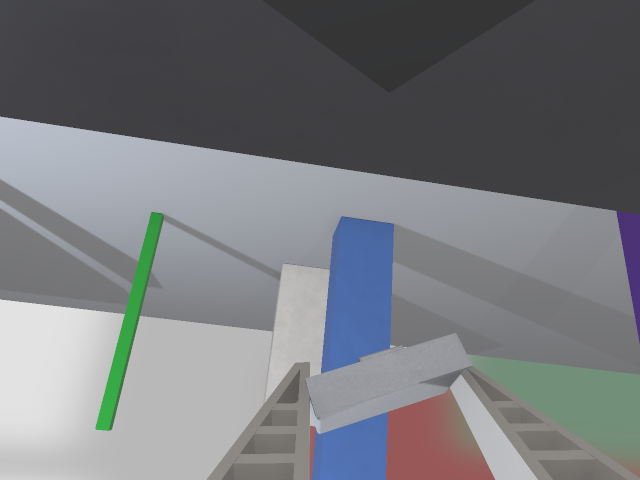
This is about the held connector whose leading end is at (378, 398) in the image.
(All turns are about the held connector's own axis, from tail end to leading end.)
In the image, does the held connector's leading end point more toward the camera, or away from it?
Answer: Away
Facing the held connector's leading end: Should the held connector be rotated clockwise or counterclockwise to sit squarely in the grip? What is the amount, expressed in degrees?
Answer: 16.5° counterclockwise
